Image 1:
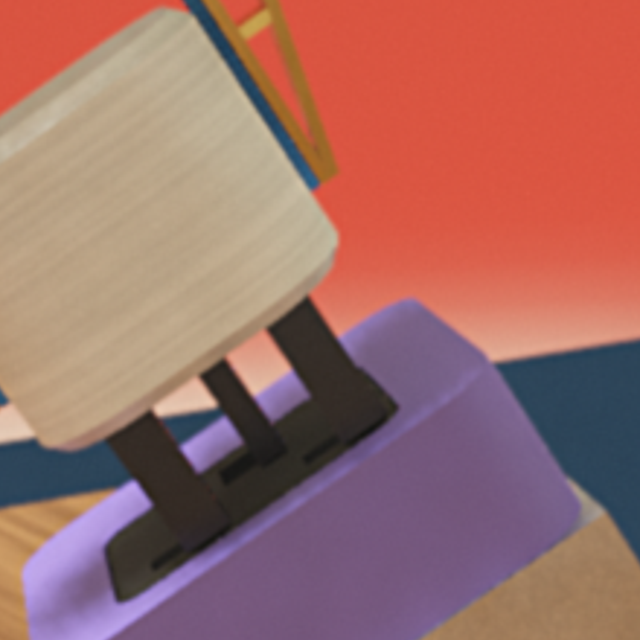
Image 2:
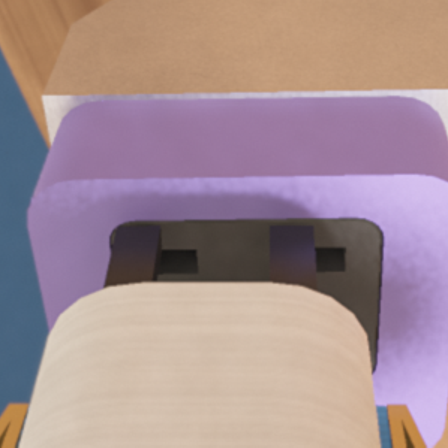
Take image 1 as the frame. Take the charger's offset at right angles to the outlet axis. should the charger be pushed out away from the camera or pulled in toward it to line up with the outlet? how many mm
pushed out away from the camera, 5.7 mm

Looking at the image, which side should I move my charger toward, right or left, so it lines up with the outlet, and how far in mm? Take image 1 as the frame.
Left, 4.5 mm

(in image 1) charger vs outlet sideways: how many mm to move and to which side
4.5 mm, left

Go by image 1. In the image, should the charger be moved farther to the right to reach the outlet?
No
